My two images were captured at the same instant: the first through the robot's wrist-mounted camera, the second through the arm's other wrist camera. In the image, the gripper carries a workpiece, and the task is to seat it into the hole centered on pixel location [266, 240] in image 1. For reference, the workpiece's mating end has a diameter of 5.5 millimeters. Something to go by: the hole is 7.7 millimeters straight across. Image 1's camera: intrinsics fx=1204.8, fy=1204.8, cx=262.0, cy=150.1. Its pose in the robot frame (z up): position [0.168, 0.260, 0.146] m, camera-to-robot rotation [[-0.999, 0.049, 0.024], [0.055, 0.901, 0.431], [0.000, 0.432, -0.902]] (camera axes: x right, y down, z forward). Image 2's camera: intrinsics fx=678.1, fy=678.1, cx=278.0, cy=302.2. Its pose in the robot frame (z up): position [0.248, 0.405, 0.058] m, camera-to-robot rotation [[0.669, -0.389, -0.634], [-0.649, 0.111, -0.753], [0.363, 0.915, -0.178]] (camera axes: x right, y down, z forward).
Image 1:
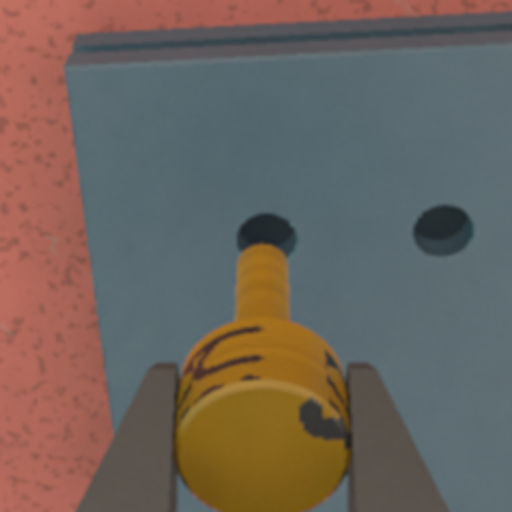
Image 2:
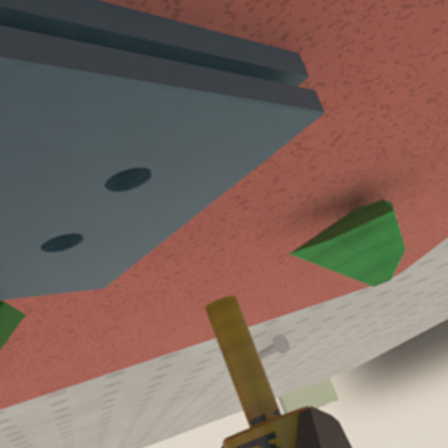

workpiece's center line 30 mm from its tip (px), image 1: (262,449)
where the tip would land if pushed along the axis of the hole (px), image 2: (174,181)
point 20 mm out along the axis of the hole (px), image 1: (267,328)
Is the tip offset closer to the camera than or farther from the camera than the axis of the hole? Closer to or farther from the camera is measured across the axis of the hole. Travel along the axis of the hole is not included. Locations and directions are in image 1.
closer
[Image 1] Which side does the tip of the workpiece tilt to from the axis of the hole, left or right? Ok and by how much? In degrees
0 degrees
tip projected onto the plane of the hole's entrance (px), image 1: (262,173)
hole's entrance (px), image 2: (128,180)
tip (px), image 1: (262,266)
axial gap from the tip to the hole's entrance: 22.4 mm
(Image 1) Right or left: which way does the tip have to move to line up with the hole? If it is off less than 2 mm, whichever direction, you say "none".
none
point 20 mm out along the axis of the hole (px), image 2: (170,295)
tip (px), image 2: (220,302)
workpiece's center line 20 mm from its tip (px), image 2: (264,417)
